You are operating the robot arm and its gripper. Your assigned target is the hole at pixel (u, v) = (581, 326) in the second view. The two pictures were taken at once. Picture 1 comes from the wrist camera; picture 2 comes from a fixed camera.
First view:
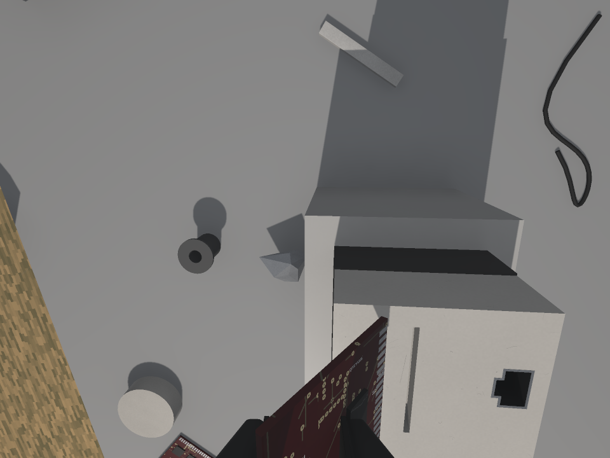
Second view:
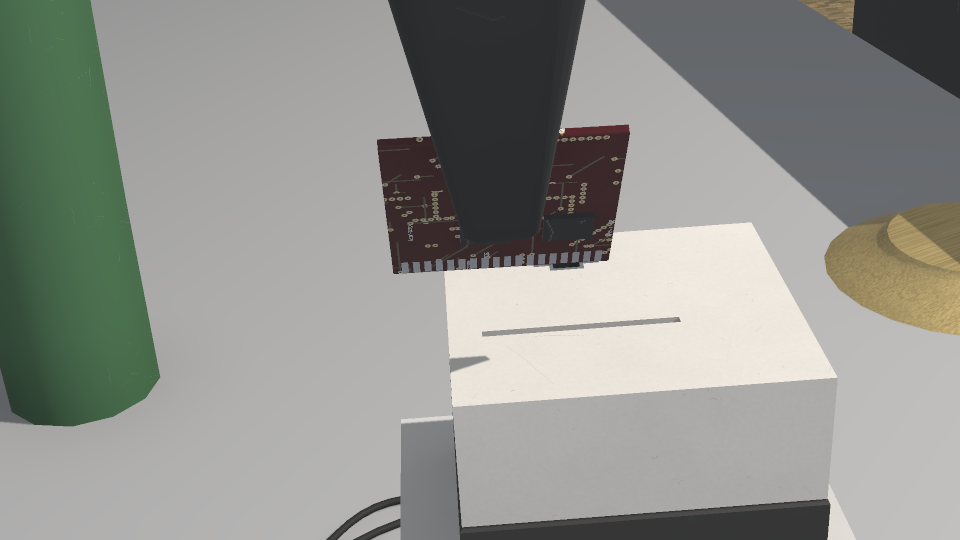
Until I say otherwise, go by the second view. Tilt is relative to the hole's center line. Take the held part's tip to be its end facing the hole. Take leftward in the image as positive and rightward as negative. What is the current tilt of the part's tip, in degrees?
3°

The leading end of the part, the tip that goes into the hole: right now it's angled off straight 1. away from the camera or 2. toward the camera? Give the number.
1

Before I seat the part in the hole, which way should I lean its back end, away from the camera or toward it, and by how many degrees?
Away from the camera, by 33 degrees.

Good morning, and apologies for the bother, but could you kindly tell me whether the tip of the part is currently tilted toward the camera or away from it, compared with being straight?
Away

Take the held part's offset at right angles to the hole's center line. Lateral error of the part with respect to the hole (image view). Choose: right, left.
Left

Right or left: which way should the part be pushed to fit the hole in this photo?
It should be pushed to the right.

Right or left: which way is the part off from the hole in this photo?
It's off to the left.

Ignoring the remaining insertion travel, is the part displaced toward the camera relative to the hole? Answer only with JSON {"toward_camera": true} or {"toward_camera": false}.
{"toward_camera": true}
